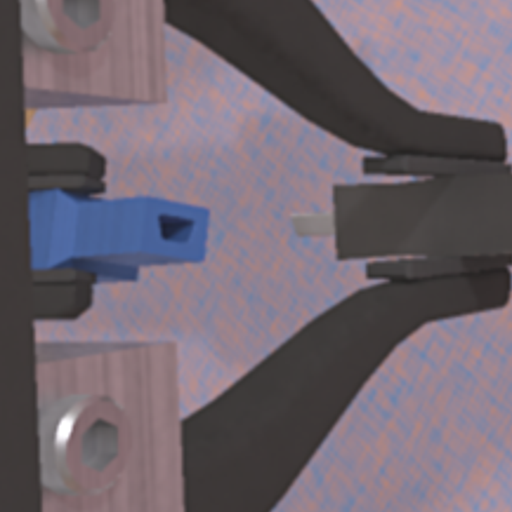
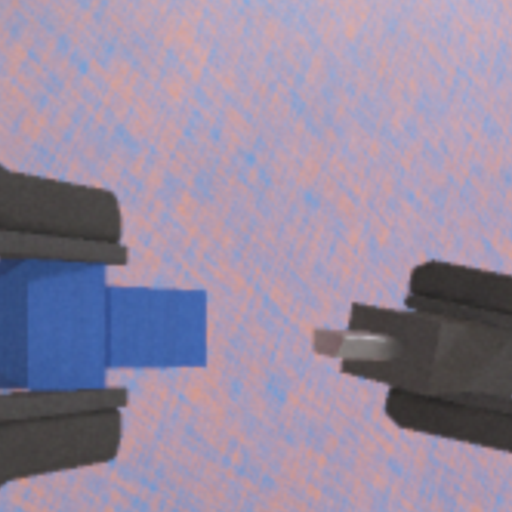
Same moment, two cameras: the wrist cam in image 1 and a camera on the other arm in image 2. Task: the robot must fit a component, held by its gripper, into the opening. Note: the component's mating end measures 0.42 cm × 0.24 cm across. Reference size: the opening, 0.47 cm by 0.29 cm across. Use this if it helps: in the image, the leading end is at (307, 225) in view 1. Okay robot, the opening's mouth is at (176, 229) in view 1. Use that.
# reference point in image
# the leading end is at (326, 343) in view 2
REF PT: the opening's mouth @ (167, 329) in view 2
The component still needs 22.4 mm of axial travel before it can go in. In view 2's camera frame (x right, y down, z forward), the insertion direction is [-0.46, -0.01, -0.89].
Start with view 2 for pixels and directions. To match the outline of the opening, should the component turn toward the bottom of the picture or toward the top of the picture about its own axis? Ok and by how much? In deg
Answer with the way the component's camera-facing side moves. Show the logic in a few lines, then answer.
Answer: Across its leading end, its midline runs from (324, 355) to (328, 331)
Matched to the opening, that would run from (326, 355) to (326, 331)
So it's rolled about 11° toward the bottom of the picture
Final answer: up, 11 degrees

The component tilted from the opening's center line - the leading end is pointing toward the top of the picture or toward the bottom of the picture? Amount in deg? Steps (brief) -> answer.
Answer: Leading end at (326, 343)
30 mm back along its center line: (484, 353)
If it were straight, that would be at (474, 344)
The difference has a component of 8.5 px toward the bottom of the picture
At about 8.7 px/mm, that's 8.5 / 8.7 = 1.0 mm
Its rear end leans asin(1.0 / 30) = 2° that way, so its leading end points toward the top of the picture
Final answer: up, 2 degrees

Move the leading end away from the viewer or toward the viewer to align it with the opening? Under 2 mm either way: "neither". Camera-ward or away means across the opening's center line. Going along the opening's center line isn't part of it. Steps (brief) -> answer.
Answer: View 2: leading end at (326, 343), opening at (167, 329)
View 1: leading end at (307, 225), opening at (176, 229)
Let g be the gap along the axis, d the offset away from view 2's camera, and s the offset downward in view 2
s ≈ 1.1 mm
In view 2 it looks 15.3 mm out along the axis: 0.64 g - 0.77 d = 15.3
In view 1 it looks 12.4 mm out along the axis: 0.6 g + 0.78 d - 0.19 s = 12.4
Solving: g = 22.5 mm, d = -1.2 mm
Final answer: neither

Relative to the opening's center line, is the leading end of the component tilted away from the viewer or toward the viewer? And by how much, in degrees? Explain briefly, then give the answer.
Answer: Leading end at (326, 343)
30 mm back along its center line: (484, 353)
If it were straight, that would be at (474, 344)
The difference has a component of 9.6 px toward the viewer
At about 7.62 px/mm, that's 9.6 / 7.62 = 1.3 mm
Its rear end leans asin(1.3 / 30) = 2° that way, so its leading end points away from the viewer
Final answer: away, 2 degrees
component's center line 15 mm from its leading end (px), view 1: (408, 219)
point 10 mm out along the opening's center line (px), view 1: (236, 224)
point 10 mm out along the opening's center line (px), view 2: (239, 330)
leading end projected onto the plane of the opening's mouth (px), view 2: (178, 342)
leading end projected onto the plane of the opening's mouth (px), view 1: (166, 237)

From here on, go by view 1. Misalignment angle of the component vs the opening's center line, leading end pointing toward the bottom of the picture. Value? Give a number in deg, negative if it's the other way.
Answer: -1

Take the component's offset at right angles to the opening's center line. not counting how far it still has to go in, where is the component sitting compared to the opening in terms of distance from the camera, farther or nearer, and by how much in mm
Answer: nearer, 1.4 mm

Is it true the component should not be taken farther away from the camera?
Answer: No
